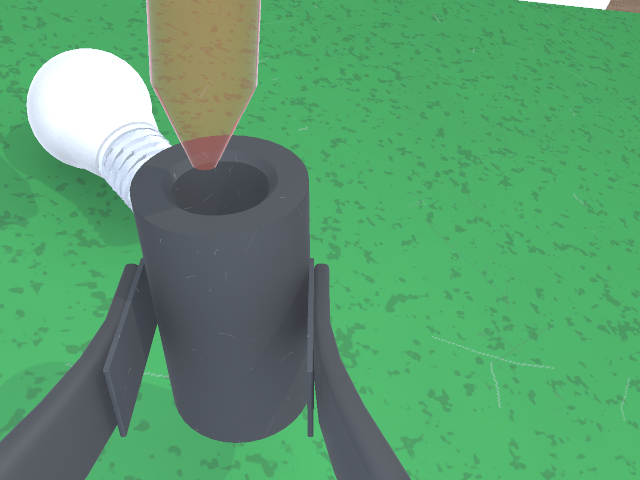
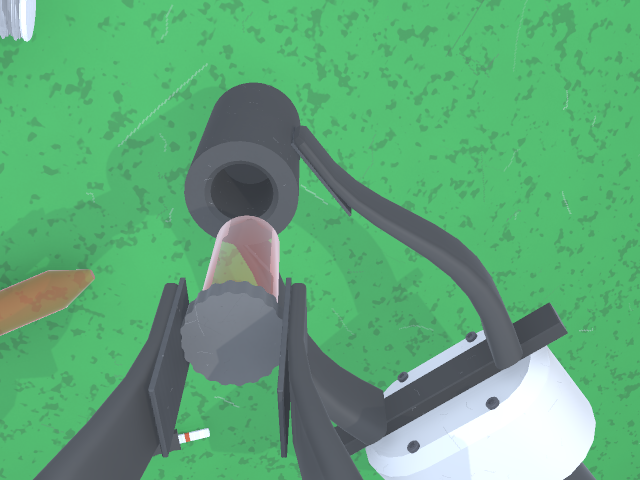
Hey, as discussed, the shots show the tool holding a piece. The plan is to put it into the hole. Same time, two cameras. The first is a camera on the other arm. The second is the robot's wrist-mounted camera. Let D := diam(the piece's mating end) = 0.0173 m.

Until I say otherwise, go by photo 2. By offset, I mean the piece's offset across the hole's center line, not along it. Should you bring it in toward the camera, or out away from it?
In toward the camera

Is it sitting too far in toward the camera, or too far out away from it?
Too far out away from it

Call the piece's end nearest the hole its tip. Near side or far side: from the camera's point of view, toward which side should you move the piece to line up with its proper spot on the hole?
Near side

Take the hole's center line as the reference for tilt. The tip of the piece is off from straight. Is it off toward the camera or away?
away

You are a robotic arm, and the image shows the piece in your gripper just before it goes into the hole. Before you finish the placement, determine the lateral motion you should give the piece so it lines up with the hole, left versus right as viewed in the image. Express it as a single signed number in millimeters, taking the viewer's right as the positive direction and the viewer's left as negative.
-4.2 mm

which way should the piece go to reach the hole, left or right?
left
